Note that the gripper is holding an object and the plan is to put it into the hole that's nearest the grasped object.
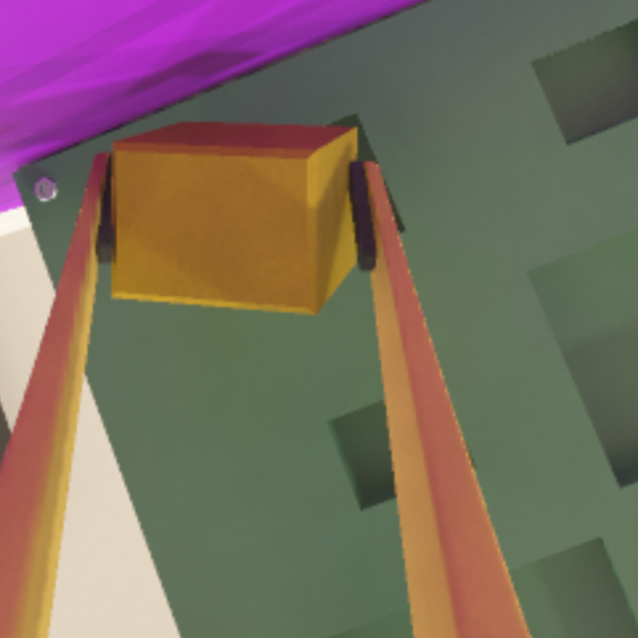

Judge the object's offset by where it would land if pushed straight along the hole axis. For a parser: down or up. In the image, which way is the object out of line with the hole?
up
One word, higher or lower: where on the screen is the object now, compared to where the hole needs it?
higher
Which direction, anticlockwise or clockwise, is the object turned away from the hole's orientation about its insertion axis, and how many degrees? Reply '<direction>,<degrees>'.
clockwise,23
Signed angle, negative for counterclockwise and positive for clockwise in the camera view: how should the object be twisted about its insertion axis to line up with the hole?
-23°
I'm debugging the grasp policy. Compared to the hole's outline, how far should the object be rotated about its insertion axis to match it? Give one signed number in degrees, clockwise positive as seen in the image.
-23°
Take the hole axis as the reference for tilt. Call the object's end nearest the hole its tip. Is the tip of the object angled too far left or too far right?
Too far right
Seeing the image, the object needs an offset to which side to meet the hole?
The right
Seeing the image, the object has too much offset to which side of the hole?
The left
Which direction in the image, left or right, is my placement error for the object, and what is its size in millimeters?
Left, 5 mm
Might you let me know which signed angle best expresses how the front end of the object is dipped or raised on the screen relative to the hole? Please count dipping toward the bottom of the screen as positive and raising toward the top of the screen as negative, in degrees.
-6°
